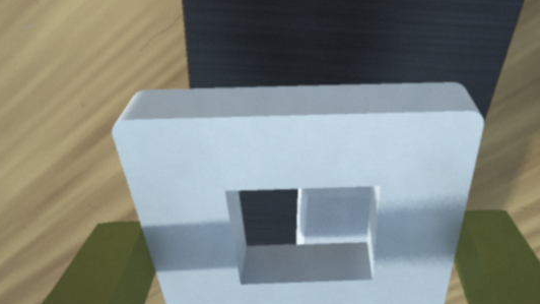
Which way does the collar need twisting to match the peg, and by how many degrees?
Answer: Clockwise, 5°

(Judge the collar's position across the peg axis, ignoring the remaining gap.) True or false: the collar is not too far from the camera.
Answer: True

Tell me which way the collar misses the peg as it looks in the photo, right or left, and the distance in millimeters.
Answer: Left, 6 millimeters
